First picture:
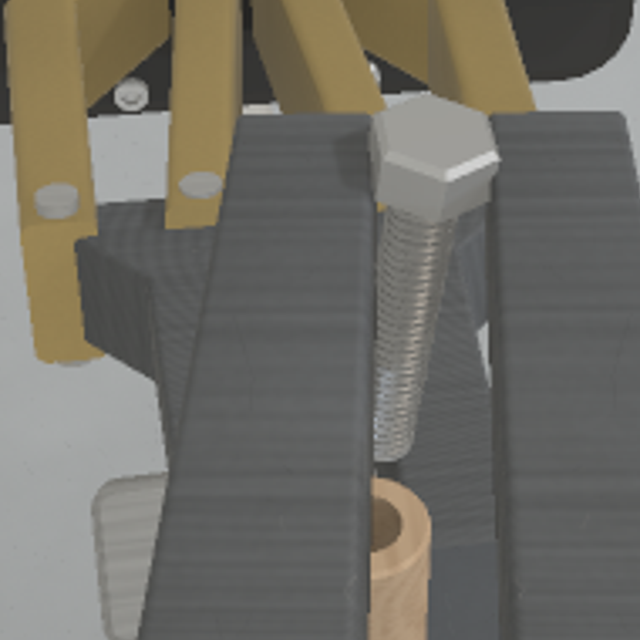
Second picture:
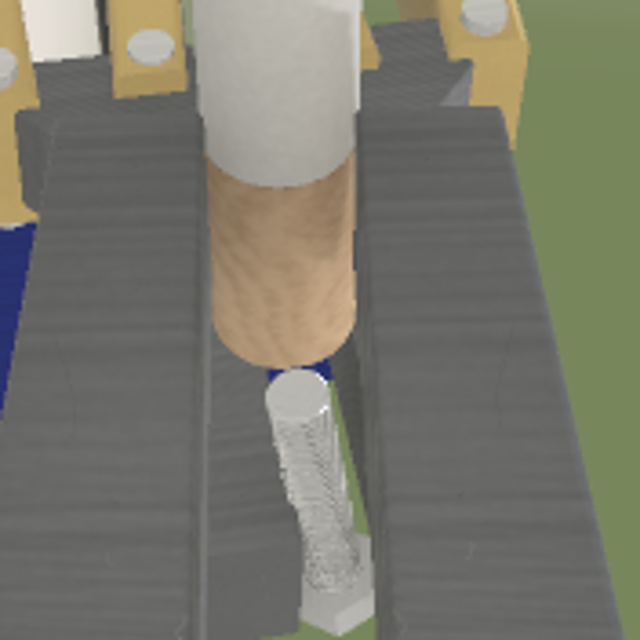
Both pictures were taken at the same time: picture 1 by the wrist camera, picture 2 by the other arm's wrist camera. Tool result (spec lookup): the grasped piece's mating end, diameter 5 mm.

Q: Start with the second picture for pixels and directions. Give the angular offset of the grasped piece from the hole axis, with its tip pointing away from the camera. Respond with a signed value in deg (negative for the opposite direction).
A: -1
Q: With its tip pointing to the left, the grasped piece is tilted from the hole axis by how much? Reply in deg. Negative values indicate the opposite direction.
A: +6
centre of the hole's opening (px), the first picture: (366, 523)
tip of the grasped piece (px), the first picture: (380, 438)
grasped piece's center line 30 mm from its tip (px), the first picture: (436, 132)
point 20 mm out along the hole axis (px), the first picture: (369, 347)
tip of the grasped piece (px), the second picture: (297, 393)
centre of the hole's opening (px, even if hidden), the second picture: (283, 313)
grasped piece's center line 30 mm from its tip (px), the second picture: (337, 591)
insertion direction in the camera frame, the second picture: [-0.01, -0.68, -0.73]
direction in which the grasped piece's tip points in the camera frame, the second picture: [-0.12, -0.66, -0.74]
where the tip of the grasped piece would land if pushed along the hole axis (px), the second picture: (295, 305)
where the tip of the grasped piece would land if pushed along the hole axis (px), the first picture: (378, 529)
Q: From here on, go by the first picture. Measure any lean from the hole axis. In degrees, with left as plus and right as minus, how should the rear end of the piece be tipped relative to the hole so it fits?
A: +6°
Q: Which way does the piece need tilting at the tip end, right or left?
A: Right
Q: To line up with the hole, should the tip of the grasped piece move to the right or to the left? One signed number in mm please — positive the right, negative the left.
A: -1
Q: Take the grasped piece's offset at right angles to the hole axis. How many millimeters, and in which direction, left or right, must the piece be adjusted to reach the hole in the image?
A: 1 mm, left
